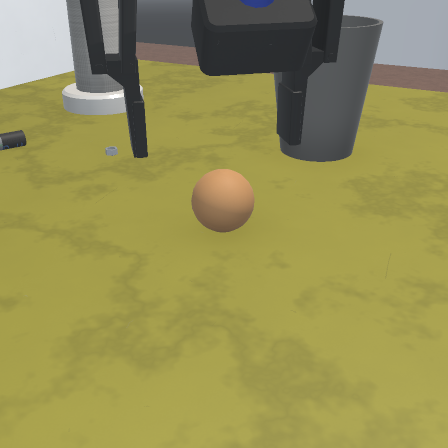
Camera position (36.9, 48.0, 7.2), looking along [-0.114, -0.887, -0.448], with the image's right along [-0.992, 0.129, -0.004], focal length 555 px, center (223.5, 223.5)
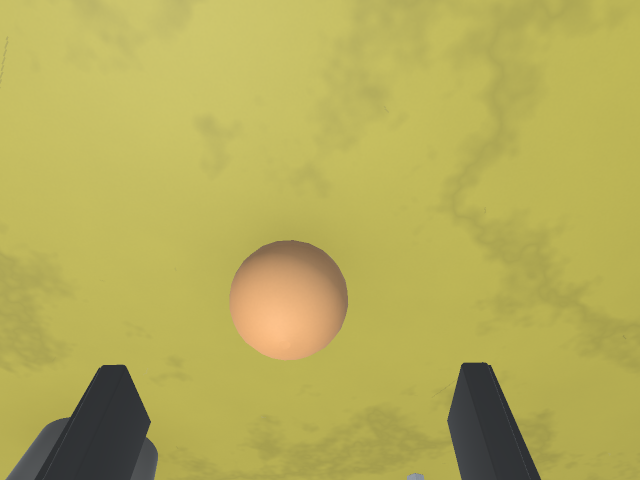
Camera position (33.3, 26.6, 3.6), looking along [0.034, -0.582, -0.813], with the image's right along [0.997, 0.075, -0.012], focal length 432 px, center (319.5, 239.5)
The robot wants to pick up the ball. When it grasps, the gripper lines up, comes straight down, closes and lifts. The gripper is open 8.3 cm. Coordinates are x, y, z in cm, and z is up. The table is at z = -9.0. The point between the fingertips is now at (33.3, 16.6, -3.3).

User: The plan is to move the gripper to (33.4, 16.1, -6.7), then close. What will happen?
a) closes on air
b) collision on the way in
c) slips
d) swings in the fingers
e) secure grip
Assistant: e

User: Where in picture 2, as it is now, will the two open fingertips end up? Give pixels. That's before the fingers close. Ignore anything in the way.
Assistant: (178, 316) and (426, 314)

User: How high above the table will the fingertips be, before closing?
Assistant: 2.3 cm
